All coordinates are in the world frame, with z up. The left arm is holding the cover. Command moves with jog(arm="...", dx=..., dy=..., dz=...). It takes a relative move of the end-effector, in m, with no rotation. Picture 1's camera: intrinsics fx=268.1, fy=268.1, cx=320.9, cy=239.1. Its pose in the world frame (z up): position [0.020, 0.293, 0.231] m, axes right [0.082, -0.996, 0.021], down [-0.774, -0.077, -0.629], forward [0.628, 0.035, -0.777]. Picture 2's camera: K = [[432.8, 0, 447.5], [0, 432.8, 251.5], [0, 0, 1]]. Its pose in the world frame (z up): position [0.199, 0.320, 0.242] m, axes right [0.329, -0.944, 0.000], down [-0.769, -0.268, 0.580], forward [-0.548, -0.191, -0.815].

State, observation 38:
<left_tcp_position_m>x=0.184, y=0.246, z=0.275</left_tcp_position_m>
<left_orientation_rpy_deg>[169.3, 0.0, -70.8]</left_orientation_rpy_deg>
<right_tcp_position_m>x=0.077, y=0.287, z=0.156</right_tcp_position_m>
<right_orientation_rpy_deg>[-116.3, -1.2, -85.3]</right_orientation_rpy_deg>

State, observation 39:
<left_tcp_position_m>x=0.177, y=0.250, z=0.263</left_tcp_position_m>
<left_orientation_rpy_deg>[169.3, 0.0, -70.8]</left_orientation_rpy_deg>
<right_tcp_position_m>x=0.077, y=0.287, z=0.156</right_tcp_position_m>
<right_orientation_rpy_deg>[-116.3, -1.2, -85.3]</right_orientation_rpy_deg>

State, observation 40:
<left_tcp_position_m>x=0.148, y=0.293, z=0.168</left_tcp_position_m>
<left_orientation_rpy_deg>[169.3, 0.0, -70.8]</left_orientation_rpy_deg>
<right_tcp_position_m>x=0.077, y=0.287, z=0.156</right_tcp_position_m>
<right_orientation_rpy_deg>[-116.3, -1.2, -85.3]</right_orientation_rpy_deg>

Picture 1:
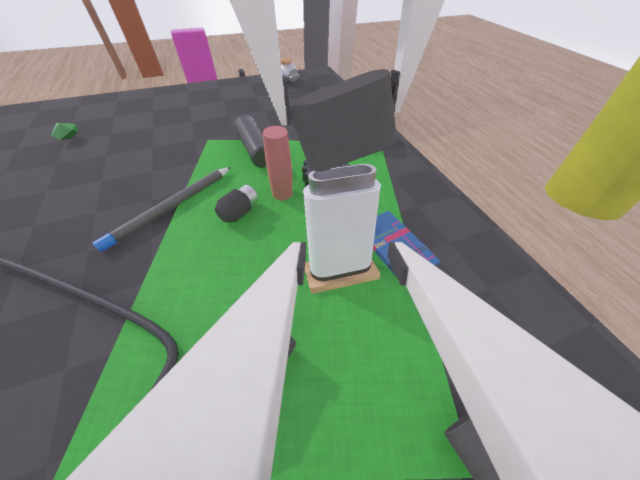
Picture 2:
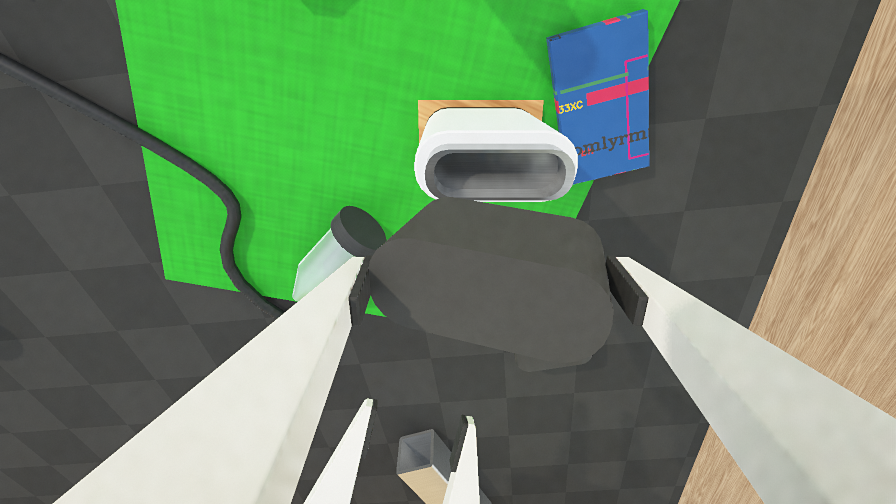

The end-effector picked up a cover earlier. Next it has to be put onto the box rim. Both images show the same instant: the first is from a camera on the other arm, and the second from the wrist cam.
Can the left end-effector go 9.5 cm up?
jog(arm="left", dx=0.000, dy=0.000, dz=0.095)

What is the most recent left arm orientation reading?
[169.3, 0.0, -70.8]
